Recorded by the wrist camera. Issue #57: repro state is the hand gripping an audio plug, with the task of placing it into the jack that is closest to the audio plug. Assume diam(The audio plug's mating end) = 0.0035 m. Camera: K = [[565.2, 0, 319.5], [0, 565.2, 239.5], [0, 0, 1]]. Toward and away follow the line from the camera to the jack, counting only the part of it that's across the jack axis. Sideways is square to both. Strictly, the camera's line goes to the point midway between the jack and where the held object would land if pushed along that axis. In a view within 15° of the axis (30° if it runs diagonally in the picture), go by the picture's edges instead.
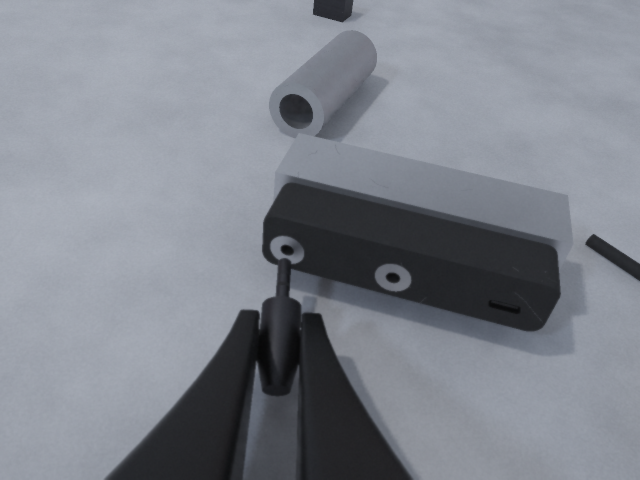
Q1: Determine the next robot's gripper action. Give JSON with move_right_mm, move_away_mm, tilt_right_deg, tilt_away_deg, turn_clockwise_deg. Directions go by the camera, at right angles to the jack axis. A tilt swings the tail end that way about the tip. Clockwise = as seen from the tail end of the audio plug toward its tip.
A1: {"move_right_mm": -0.7, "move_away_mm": -1.7, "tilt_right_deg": -18, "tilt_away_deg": -7, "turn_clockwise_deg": 0}
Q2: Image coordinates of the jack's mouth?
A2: (287, 250)
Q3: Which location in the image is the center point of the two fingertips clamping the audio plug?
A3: (280, 328)
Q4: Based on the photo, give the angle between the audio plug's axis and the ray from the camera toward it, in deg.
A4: 55
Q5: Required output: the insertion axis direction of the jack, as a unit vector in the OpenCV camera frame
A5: [0.26, -0.62, 0.74]
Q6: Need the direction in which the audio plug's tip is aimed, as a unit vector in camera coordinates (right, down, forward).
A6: [0.02, -0.79, 0.61]
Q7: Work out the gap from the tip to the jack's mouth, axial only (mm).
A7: 2.2
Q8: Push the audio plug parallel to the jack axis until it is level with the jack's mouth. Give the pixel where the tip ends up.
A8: (287, 255)
